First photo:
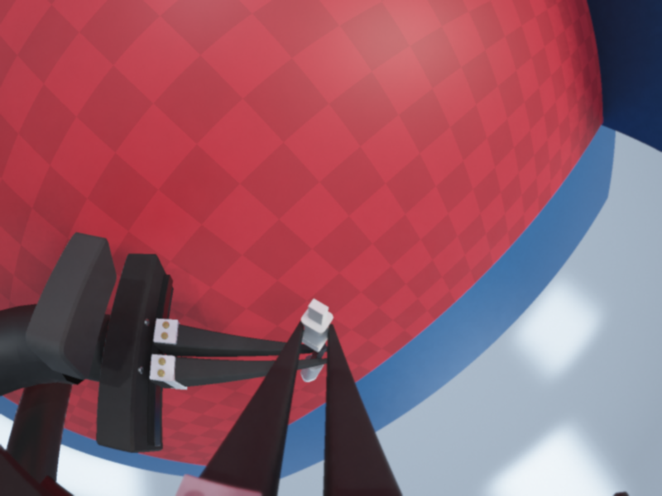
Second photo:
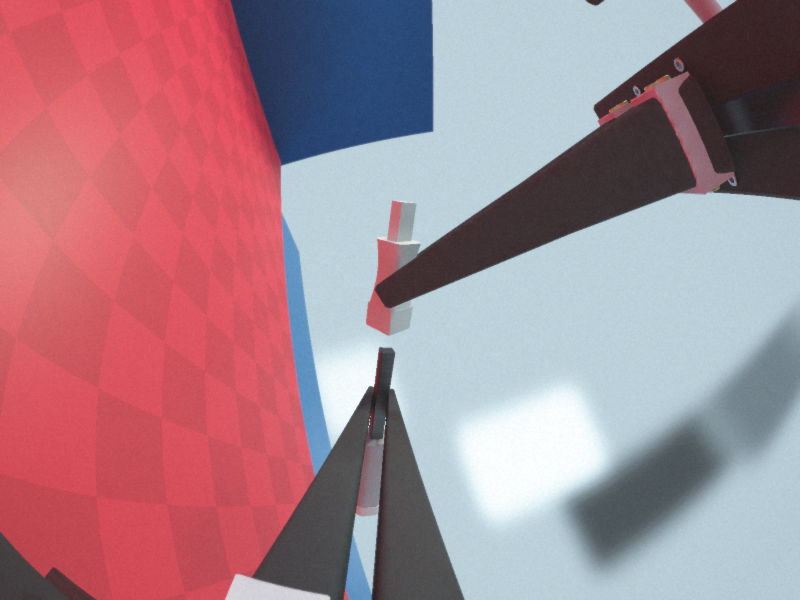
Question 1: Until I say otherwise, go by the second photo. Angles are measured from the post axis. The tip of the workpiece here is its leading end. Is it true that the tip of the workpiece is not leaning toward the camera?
Yes
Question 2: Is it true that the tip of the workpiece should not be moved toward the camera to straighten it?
No
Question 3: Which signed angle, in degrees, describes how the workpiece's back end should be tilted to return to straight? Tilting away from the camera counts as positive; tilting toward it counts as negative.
+4°
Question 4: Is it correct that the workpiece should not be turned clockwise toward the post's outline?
No
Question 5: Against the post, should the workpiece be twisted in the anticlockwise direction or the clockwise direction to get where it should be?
clockwise
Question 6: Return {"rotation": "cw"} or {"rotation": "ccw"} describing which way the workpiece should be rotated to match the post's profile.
{"rotation": "cw"}
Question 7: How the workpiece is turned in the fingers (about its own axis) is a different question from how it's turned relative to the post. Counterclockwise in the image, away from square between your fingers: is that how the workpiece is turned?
No
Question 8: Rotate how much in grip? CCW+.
+27°
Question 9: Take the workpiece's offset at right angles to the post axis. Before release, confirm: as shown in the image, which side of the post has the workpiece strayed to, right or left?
Left
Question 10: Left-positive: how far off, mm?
1.0 mm
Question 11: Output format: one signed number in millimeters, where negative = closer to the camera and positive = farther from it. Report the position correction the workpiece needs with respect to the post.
5.5
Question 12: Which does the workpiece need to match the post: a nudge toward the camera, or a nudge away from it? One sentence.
It needs a nudge away from the camera.
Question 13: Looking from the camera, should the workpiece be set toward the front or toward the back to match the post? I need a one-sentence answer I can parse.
It should be set toward the back.
